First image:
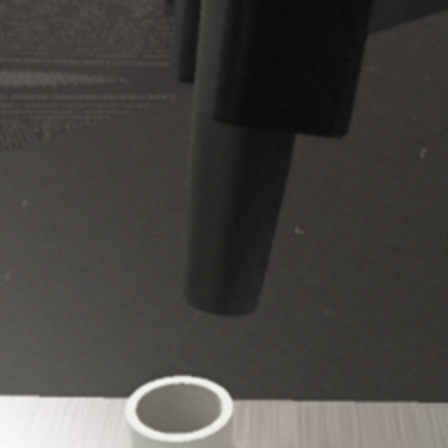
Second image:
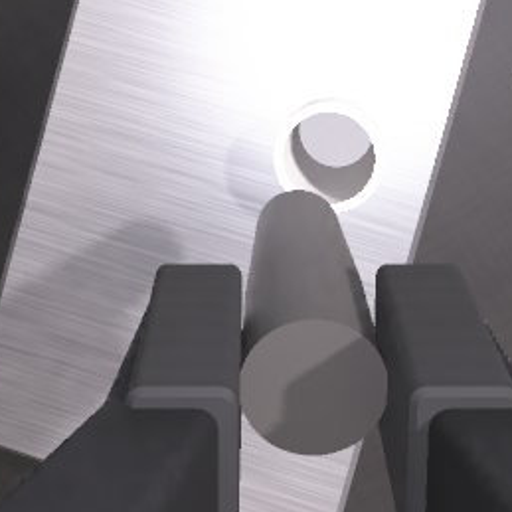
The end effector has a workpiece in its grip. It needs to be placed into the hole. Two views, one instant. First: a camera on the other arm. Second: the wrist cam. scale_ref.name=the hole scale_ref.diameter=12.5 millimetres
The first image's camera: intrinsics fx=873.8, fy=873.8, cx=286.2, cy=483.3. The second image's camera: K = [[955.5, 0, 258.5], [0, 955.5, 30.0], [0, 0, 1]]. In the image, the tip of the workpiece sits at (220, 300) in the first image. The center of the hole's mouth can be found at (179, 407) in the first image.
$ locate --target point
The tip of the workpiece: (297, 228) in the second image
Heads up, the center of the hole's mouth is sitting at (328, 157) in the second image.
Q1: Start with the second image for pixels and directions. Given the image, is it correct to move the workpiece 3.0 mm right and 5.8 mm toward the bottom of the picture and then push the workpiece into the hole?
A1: Not yet. That move goes the wrong way. Tilt the workpiece's rear end 6° left and 11° toward the top of the picture, pivoting on its tip. Move the workpiece 3.0 mm right and 5.8 mm toward the top of the picture. Then guide it straight in.
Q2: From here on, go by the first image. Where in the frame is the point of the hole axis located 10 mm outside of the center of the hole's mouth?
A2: (174, 347)
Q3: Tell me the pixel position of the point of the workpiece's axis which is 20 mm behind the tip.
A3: (242, 136)
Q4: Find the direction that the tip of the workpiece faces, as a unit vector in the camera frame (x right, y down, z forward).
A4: [-0.17, 0.83, 0.53]
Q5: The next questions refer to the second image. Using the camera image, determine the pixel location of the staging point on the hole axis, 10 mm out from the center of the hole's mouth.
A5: (325, 169)
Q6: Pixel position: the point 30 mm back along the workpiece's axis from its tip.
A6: (311, 367)
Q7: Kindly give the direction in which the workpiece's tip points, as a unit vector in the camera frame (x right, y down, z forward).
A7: [0.00, -0.20, 0.98]
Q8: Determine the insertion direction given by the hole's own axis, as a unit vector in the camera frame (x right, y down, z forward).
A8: [0.11, -0.01, 0.99]
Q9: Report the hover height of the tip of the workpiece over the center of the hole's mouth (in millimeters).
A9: 17.9 mm
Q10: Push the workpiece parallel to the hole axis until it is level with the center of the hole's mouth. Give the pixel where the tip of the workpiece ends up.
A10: (306, 200)
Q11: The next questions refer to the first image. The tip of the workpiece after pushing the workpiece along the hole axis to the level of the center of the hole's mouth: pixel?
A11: (224, 413)
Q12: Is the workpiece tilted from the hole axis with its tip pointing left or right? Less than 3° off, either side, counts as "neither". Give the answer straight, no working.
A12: Left
